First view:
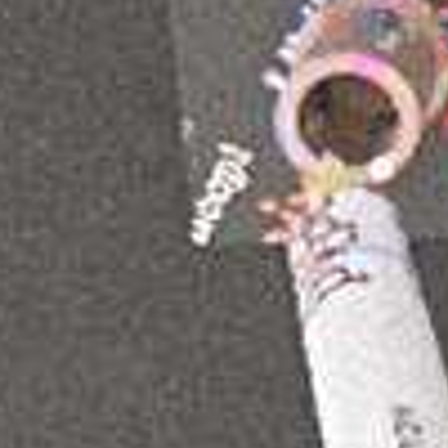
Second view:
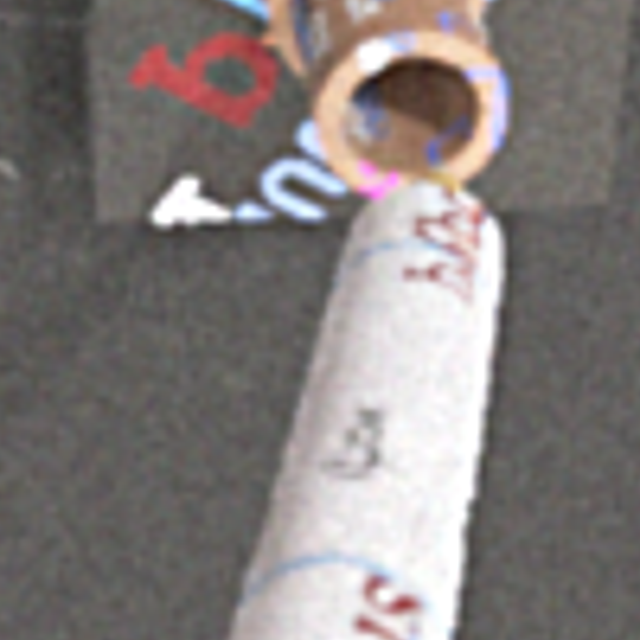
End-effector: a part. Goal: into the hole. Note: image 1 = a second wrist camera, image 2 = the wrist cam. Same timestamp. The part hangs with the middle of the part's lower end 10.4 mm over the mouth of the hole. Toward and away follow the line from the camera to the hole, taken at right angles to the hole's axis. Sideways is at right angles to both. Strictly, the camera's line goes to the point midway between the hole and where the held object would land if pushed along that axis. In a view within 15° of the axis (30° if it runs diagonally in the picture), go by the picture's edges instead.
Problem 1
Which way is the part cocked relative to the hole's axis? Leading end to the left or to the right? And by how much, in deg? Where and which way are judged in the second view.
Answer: 11° right

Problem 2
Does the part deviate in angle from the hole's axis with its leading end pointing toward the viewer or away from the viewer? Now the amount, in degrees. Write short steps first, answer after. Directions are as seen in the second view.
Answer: Leading end at (440, 169)
50 mm back along its center line: (384, 442)
If it were straight, that would be at (556, 544)
The difference has a component of 126.4 px toward the viewer
At about 10.64 px/mm, that's 126.4 / 10.64 = 11.9 mm
Its tail end leans asin(11.9 / 50) = 14° that way, so its leading end points away from the viewer
=> 14° away
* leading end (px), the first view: (327, 156)
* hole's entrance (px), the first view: (347, 120)
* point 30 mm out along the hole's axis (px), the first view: (306, 213)
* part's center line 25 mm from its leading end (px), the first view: (354, 270)
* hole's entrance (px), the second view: (412, 116)
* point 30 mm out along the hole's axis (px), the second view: (469, 306)
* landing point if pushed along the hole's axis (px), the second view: (421, 108)
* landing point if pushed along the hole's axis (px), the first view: (341, 127)

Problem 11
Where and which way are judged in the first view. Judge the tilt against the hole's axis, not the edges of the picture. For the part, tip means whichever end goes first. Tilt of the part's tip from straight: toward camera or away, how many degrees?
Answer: Toward, 2°
